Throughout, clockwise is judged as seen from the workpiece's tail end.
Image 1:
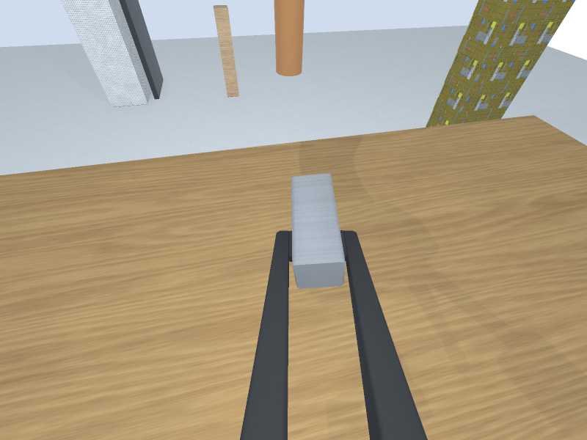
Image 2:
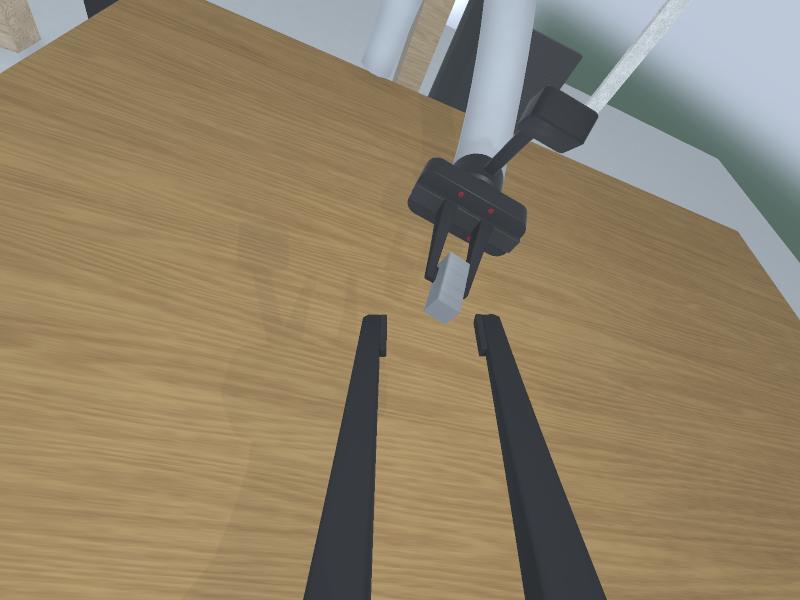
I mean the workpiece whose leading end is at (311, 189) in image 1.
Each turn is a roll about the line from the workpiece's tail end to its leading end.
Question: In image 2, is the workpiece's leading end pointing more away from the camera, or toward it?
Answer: Toward
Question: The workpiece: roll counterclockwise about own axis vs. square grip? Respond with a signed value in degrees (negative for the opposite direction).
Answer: 6
